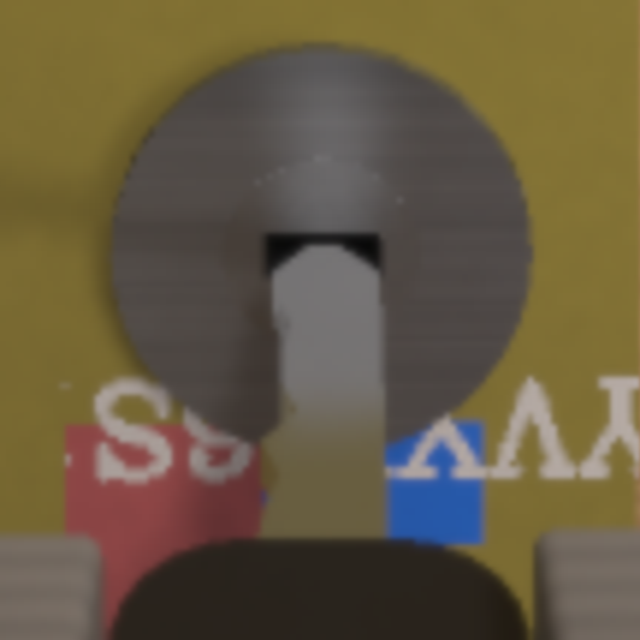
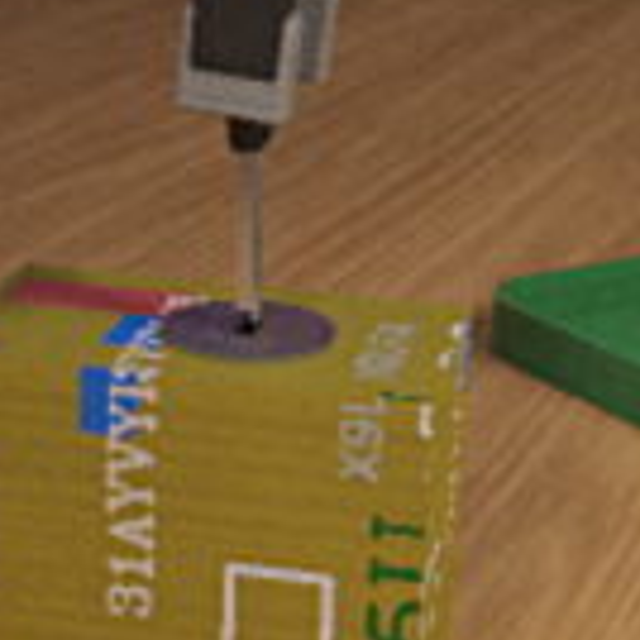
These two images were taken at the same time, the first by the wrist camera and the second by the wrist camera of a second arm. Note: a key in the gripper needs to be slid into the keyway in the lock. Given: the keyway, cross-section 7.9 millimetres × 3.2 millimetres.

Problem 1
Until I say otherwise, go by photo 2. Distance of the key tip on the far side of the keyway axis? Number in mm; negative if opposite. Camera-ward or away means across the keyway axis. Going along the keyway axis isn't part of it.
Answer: -0.1
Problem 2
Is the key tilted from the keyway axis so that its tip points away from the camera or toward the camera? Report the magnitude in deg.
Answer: Toward, 1°
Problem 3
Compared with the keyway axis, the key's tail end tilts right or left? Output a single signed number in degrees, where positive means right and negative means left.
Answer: 0
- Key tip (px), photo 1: [323, 265]
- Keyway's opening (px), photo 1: [321, 255]
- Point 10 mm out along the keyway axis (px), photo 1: [322, 345]
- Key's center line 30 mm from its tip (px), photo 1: [320, 592]
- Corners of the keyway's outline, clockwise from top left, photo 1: [262, 232], [380, 231], [380, 277], [262, 278]
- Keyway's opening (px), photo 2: [248, 327]
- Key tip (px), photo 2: [248, 320]
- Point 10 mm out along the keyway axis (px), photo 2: [250, 267]
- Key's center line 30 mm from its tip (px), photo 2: [253, 135]
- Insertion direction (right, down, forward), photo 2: [-0.02, 0.95, 0.32]
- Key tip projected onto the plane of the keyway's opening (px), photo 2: [247, 327]
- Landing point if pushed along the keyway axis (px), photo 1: [323, 255]
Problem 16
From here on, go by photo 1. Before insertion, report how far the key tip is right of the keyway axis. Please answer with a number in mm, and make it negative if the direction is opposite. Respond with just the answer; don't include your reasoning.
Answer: 0.1
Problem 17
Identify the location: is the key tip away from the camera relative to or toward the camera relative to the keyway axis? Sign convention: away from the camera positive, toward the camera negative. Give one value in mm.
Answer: 0.0
